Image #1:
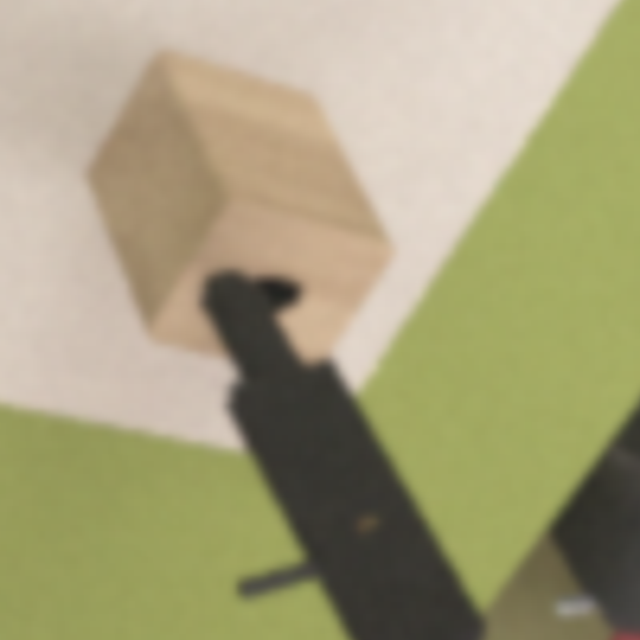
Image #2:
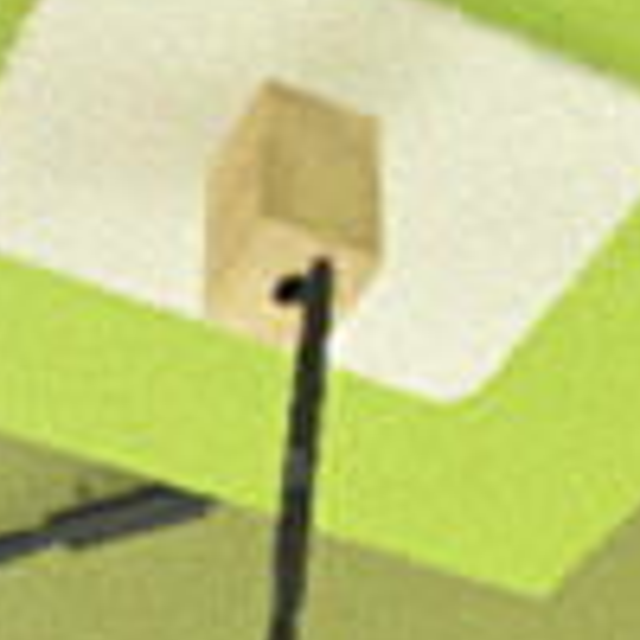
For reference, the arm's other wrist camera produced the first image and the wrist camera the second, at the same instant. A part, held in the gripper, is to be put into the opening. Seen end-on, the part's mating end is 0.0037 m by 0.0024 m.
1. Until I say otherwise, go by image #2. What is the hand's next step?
Tilt the part's tail end 5 degrees to the right and 6 degrees toward the viewer, pivoting on its tip. Turn it 27 degrees clockwise, as seen from its tail end. Shift the part 2.5 mm to the left and 3.6 mm away from the viewer. Then guide it straight in.
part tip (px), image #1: [221, 279]
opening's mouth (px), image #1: [273, 293]
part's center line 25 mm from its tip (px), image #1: [399, 598]
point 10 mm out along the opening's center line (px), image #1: [323, 404]
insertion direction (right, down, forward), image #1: [-0.37, -0.62, 0.69]
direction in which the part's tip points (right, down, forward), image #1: [-0.46, -0.66, 0.60]
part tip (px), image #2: [322, 266]
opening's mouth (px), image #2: [290, 290]
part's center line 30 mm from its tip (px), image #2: [285, 604]
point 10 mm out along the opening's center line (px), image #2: [288, 386]
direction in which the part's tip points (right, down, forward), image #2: [0.10, -0.90, 0.43]
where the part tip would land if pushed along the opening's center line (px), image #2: [322, 257]
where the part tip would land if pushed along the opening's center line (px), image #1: [216, 269]
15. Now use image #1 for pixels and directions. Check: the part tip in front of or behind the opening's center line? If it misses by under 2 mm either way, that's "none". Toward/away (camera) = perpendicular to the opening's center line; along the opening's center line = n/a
in front
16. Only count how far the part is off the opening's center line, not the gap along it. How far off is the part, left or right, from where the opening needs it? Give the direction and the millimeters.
2.4 mm left
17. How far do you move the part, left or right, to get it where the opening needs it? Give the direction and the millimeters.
2.4 mm right
